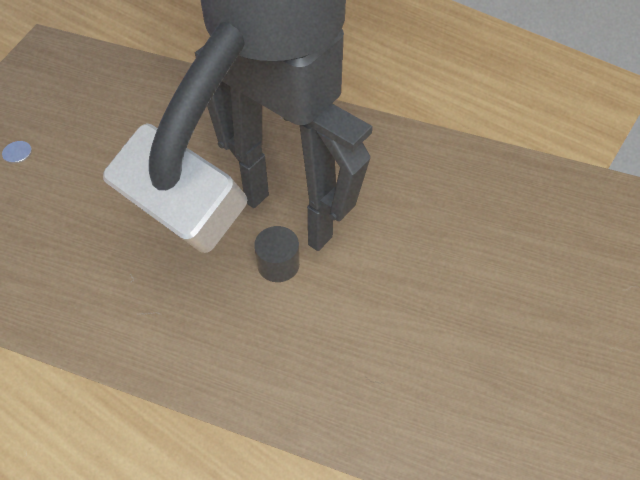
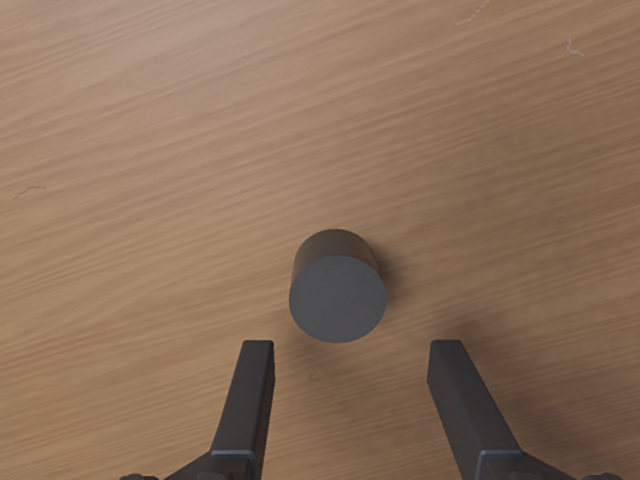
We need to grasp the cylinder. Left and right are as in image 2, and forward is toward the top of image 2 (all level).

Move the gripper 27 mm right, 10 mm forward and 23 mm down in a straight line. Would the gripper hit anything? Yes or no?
Yes
